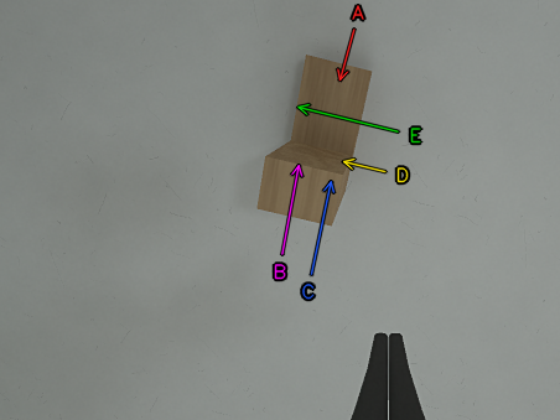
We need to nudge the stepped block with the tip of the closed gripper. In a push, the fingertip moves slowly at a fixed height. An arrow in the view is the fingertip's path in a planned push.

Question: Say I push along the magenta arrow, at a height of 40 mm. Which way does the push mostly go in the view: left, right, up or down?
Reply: up

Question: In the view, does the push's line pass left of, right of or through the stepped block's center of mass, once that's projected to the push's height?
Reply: Left of it

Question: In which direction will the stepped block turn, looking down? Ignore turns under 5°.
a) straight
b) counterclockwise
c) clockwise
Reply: c
